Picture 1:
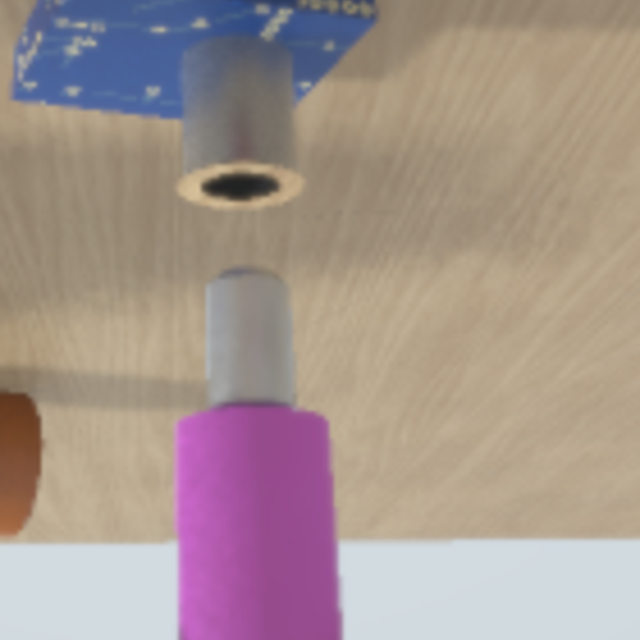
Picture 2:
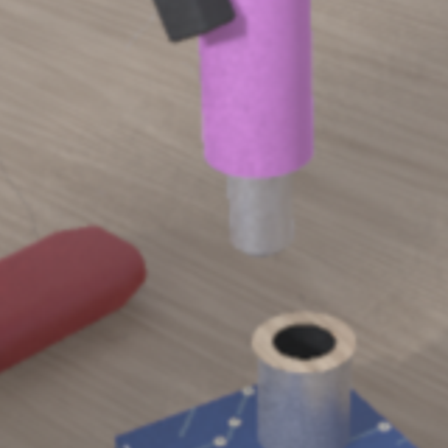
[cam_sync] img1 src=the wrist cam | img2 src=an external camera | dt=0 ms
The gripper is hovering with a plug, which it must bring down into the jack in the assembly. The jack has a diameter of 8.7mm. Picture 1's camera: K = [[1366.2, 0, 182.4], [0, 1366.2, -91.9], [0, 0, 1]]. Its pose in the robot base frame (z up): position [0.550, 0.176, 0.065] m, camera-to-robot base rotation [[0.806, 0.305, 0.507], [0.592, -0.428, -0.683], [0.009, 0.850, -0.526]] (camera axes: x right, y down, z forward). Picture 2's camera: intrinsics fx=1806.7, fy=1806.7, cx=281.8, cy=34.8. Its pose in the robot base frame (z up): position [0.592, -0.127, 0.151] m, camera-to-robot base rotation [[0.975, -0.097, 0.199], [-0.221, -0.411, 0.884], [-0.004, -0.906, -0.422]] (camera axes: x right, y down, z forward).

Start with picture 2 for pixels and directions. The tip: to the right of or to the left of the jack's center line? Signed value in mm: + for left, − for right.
5

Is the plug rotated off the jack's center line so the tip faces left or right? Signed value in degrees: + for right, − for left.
1

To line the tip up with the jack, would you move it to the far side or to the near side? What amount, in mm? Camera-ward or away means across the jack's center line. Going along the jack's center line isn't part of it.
Near side, 5 mm

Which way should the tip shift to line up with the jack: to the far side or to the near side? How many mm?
Near side, 5 mm

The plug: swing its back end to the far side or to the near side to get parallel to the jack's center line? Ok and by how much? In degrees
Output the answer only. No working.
Near side, 1 degree

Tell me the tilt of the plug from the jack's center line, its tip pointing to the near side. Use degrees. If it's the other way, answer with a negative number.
1

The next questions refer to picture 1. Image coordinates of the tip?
(247,276)

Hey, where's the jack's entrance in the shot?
(240,186)

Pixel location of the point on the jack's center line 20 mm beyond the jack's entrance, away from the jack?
(247,378)

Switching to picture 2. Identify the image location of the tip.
(262,246)

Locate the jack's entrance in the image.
(304,341)

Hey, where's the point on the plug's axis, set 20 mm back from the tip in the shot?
(257,109)

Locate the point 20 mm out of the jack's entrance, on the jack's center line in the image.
(304,211)

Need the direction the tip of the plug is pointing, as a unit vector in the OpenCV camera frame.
[0.03, 0.91, 0.40]

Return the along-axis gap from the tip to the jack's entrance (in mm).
12 mm

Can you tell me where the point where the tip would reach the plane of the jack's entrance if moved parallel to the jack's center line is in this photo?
(263,321)

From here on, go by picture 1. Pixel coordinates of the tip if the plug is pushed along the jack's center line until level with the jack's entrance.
(243,161)
